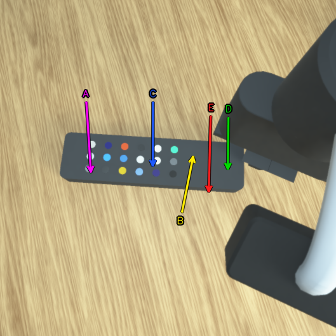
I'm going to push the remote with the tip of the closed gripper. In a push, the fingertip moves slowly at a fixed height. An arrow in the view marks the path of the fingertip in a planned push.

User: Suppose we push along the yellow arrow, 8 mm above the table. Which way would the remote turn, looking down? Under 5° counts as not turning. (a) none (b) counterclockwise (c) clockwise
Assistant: b
